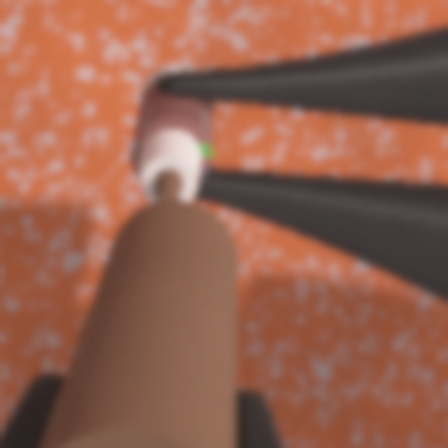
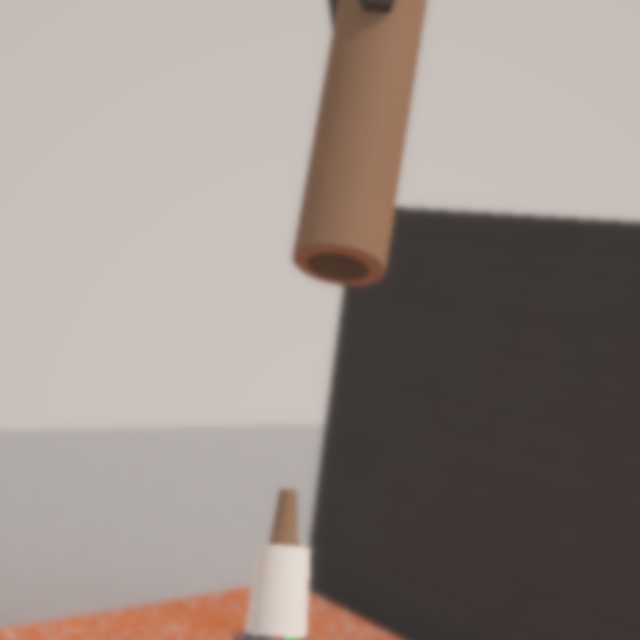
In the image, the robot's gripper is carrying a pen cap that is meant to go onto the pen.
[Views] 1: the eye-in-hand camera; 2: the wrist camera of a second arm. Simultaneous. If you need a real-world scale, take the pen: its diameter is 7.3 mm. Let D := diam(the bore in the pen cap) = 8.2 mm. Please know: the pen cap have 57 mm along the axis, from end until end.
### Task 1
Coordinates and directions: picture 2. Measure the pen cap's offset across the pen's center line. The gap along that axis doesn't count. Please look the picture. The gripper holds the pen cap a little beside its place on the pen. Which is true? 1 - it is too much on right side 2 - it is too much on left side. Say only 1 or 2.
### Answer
1
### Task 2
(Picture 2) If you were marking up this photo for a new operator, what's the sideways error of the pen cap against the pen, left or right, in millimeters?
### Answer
Right, 3.8 mm
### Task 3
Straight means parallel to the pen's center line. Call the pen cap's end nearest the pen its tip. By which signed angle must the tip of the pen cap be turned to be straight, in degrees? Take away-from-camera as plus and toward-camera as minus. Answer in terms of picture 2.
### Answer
+2.4°
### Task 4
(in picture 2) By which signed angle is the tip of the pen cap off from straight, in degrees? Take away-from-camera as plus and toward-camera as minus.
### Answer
-2.4°
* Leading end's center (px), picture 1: (173, 262)
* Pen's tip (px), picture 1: (166, 202)
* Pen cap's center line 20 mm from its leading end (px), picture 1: (161, 328)
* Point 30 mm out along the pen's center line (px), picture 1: (156, 302)
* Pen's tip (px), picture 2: (288, 490)
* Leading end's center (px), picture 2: (338, 267)
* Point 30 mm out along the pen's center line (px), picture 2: (308, 260)
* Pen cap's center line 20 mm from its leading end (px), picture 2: (361, 128)
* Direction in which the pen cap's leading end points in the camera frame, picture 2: [-0.15, 0.97, -0.21]
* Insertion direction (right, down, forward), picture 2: [-0.08, 0.98, -0.17]
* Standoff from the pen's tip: 29.2 mm
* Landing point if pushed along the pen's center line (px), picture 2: (319, 492)
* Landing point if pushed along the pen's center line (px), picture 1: (180, 171)
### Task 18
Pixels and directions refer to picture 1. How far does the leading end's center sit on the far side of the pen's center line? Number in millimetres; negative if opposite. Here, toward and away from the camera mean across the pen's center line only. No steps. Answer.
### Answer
-3.7
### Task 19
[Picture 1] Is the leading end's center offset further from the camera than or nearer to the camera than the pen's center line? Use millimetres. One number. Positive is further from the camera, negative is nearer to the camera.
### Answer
-3.7
